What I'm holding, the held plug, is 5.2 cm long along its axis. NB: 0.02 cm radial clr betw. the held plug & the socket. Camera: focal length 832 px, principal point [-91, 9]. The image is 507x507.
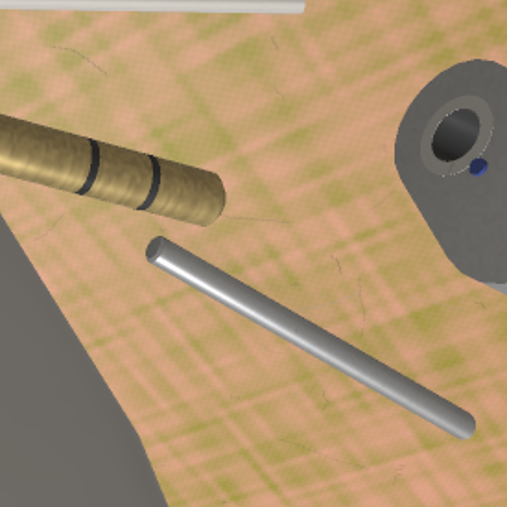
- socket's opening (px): [455, 135]
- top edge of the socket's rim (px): [469, 109]
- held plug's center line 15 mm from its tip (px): [97, 169]
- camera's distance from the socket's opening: 11.5 cm
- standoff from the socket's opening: 21.5 mm
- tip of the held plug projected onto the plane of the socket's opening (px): [374, 277]
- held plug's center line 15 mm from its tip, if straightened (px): [99, 146]

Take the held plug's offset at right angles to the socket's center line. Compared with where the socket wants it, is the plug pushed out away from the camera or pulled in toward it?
Pushed out

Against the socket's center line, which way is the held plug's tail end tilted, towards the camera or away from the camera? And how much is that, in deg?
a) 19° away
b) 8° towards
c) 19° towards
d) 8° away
b

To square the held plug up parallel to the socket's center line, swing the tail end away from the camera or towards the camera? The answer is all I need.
away

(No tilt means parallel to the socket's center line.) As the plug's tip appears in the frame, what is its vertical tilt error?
Tip tilted up

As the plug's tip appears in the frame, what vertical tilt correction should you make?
Tip tilted down
